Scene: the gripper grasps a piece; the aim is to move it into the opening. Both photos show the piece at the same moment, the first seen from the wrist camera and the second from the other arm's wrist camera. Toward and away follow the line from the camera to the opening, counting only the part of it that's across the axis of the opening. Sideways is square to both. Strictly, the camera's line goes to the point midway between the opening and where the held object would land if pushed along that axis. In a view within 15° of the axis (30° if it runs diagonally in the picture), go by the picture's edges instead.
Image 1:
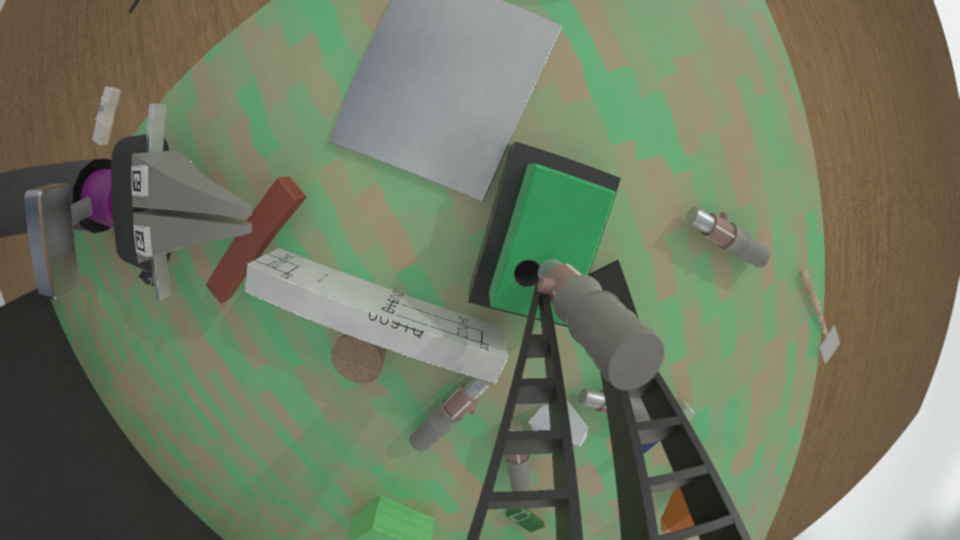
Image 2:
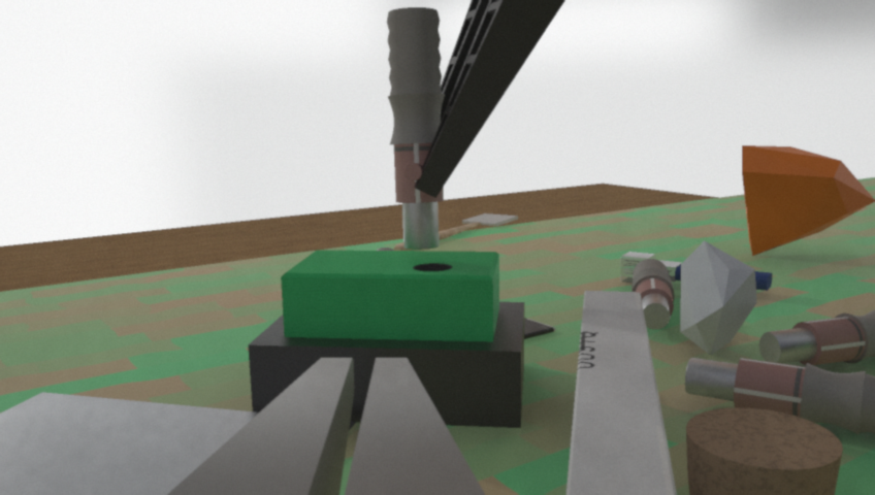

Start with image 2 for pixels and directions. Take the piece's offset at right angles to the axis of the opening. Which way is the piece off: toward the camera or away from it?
Away from the camera, 9 mm.
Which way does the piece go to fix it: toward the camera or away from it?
Toward the camera, 9 mm.
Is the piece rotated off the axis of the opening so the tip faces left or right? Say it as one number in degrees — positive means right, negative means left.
1
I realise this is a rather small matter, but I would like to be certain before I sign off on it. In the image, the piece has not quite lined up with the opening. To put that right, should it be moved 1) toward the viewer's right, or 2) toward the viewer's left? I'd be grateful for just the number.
1
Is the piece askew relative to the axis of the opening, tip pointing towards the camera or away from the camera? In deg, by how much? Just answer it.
Towards, 5°
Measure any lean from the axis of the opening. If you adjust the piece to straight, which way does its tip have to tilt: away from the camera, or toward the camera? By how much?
Away from the camera, 5 degrees
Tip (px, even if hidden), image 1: (550, 271)
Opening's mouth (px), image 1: (528, 273)
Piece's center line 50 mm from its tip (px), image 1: (594, 316)
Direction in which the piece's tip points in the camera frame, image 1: [-0.10, -0.28, 0.95]
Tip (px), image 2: (421, 247)
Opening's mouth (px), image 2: (432, 267)
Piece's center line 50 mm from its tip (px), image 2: (416, 100)
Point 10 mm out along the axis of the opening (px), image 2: (432, 238)
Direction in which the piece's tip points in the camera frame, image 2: [0.03, 0.99, 0.11]
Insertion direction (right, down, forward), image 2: [0.02, 0.98, 0.20]
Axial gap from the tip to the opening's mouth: 5 mm
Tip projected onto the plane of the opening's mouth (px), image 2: (421, 261)
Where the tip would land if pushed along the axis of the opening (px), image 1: (548, 268)
